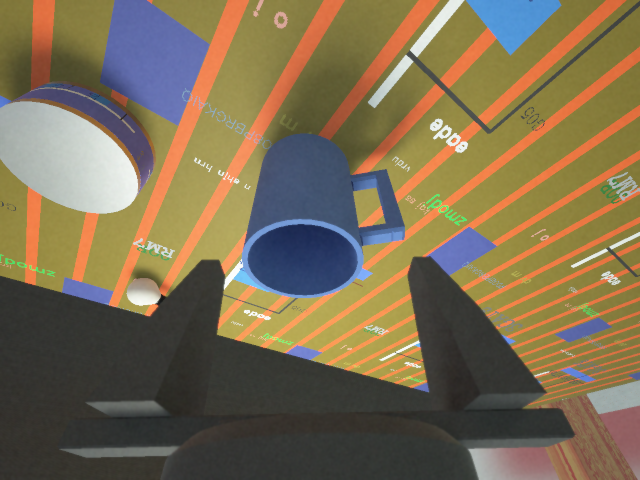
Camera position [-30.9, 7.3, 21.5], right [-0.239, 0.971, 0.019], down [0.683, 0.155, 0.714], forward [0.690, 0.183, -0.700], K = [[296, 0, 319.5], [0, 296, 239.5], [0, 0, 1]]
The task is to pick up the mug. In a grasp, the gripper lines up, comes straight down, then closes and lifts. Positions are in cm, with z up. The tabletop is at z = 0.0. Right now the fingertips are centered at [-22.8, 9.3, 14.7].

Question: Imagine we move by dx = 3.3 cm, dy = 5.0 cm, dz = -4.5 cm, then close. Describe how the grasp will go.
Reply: The fingers miss it, and close on air.

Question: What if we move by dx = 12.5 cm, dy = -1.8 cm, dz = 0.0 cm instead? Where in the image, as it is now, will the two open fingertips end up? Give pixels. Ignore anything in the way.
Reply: [191, 384] and [297, 382]

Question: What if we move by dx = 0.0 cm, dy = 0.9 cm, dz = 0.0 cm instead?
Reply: [249, 271] and [433, 268]

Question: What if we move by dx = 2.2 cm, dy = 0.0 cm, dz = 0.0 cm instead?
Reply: [221, 300] and [386, 298]

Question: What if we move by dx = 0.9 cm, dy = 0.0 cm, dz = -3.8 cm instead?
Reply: [239, 216] and [382, 214]

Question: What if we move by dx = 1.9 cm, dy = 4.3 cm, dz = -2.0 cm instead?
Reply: [322, 271] and [463, 268]

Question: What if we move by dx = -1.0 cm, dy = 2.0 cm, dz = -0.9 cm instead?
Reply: [283, 239] and [466, 236]

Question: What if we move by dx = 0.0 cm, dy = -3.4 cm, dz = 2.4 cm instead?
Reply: [78, 316] and [320, 312]
